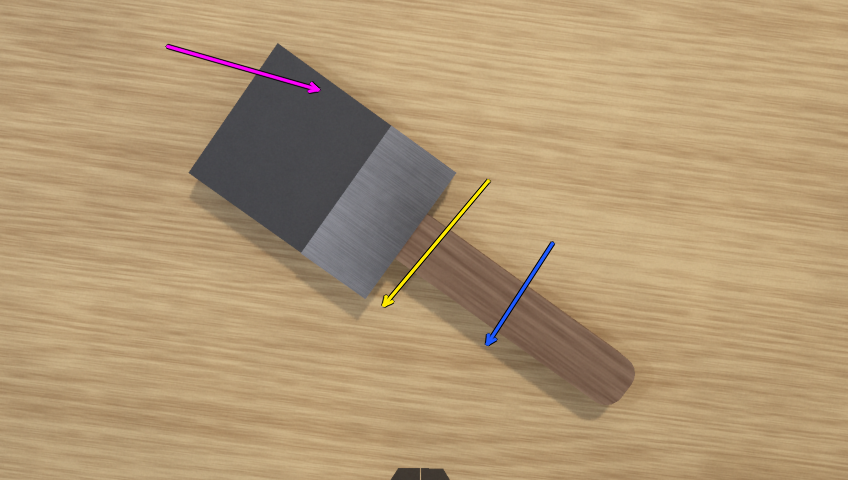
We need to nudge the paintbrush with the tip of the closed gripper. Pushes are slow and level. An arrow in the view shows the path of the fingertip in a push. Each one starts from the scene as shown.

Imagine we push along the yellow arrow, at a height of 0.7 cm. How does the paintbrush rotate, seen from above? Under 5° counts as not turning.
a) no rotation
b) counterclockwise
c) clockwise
c

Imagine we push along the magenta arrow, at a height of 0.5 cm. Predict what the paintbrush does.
It slides, and turns clockwise by about 10° (seen from above).
